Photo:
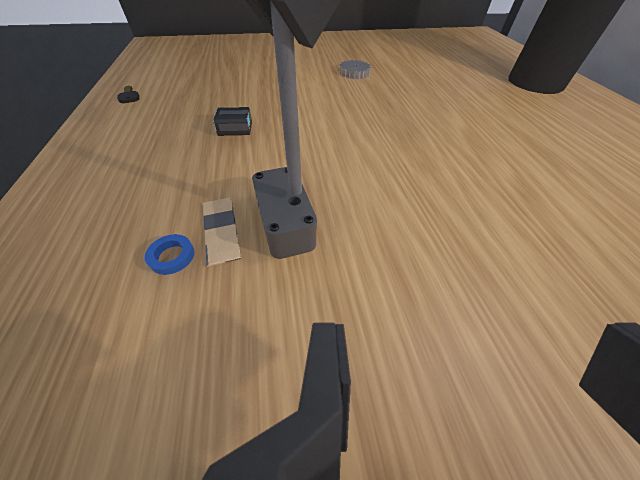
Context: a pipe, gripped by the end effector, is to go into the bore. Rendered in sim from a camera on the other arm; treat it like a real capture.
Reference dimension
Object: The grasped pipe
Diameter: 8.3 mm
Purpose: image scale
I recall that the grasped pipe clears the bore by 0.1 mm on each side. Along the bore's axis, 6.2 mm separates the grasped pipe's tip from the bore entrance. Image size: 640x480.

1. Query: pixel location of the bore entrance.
[294, 200]
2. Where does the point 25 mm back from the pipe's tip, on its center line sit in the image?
[293, 157]
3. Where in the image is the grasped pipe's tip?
[295, 190]
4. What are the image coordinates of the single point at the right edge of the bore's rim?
[300, 200]
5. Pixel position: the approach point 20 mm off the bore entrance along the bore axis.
[292, 176]
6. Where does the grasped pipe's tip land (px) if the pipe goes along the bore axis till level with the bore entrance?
[296, 198]
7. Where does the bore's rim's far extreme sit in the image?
[294, 196]
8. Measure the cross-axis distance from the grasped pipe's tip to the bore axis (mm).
3 mm
